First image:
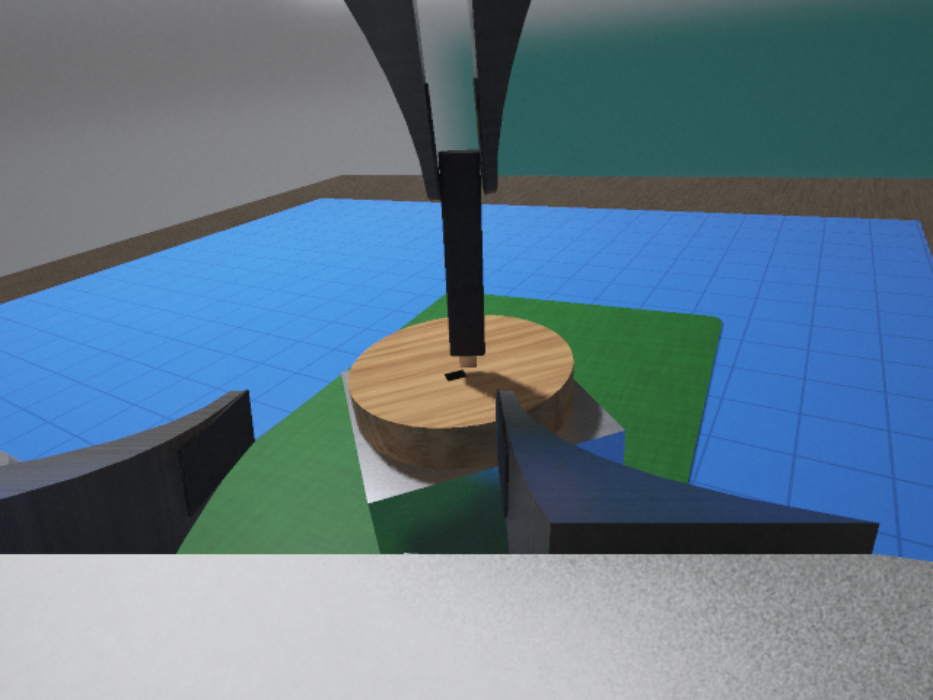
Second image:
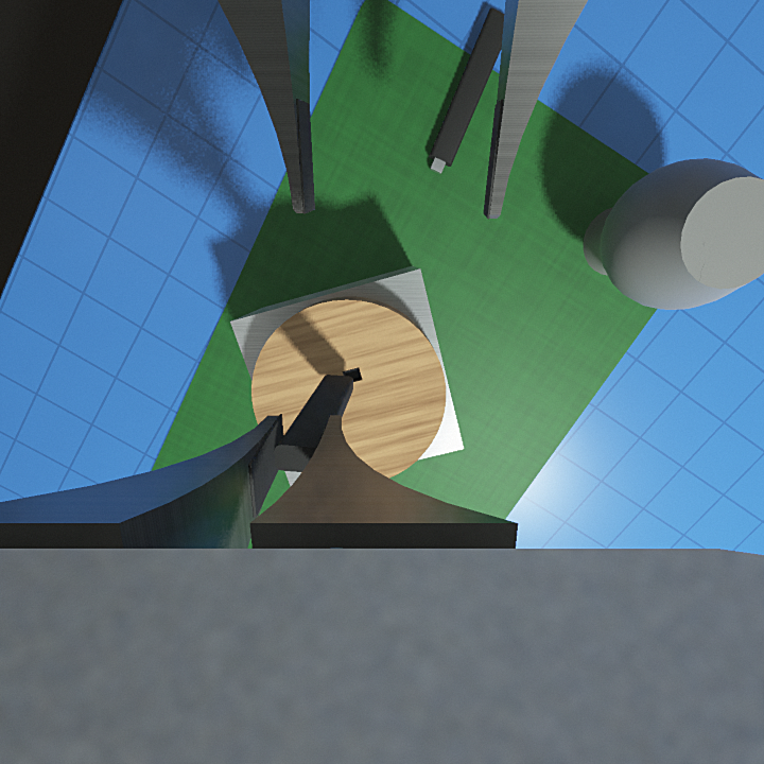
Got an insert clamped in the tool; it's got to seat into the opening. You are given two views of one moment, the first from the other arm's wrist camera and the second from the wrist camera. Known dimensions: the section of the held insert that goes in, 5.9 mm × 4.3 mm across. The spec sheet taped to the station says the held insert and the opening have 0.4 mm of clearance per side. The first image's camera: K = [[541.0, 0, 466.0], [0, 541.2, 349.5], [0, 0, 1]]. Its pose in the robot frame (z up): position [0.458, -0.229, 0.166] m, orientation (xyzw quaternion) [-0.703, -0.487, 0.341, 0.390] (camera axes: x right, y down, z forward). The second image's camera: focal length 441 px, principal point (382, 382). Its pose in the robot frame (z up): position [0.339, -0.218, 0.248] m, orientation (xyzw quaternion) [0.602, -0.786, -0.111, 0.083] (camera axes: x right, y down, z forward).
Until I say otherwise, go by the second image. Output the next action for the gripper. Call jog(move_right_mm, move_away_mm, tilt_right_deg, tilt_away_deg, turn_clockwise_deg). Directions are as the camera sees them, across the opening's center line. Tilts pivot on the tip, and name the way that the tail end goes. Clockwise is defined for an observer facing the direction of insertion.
jog(4.3, -2.6, 3, -2, -19)
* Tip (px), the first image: (468, 364)
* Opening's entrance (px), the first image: (455, 375)
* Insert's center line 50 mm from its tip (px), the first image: (462, 223)
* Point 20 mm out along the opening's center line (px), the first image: (449, 324)
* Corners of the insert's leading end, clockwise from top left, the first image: (460, 362), (476, 361), (476, 367), (459, 367)
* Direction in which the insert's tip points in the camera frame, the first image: [0.04, 0.89, 0.45]
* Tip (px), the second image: (340, 380)
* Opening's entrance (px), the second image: (352, 375)
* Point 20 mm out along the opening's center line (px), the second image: (348, 389)
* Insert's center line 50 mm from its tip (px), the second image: (315, 427)
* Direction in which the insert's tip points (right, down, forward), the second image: [0.06, -0.29, 0.96]
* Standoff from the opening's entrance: 3.1 mm
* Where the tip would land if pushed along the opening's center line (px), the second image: (340, 378)
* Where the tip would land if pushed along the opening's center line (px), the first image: (469, 372)

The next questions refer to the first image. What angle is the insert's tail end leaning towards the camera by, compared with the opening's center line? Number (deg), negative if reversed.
-1

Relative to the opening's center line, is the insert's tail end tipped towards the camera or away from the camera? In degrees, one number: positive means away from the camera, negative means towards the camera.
1
